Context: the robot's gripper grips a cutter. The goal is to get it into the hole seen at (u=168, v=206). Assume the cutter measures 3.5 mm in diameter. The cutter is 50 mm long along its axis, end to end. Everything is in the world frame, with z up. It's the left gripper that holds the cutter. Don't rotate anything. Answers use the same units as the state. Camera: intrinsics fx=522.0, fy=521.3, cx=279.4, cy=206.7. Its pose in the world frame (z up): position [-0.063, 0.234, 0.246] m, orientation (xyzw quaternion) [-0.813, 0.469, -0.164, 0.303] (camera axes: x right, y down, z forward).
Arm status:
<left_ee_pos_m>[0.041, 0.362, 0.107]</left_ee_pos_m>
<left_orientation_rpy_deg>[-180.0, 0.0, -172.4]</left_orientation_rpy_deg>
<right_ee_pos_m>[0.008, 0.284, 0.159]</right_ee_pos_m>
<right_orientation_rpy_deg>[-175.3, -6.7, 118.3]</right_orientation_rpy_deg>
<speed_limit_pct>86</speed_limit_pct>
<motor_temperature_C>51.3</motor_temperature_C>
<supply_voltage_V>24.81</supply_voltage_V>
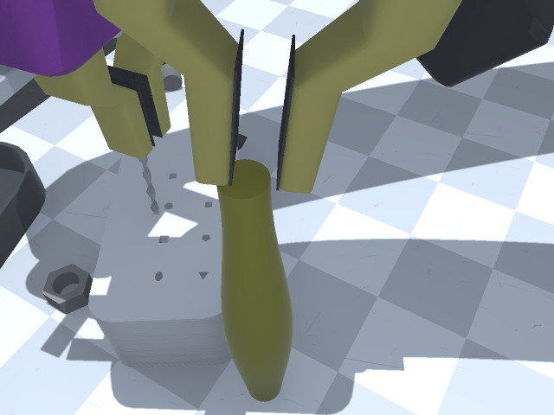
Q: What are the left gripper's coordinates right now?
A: [0.041, 0.362, 0.107]
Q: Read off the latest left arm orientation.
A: [-180.0, 0.0, -172.4]
